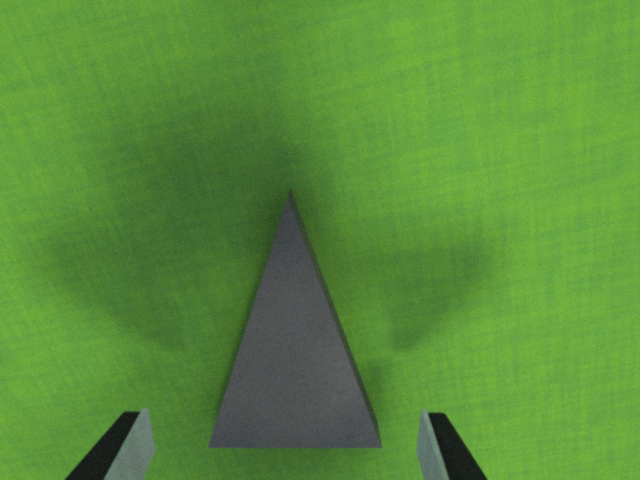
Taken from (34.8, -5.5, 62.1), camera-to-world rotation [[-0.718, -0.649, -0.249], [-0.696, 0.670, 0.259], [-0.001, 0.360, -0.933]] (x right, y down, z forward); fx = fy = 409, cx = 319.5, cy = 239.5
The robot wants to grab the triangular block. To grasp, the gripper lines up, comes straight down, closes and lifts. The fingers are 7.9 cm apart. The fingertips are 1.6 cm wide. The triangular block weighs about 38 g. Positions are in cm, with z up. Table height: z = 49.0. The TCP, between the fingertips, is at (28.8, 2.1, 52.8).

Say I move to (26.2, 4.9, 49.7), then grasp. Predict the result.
It's held firmly, and lifts cleanly.

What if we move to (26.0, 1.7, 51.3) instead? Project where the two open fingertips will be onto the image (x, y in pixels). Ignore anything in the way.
(241, 431) and (469, 432)

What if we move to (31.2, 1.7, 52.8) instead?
(91, 375) and (373, 376)
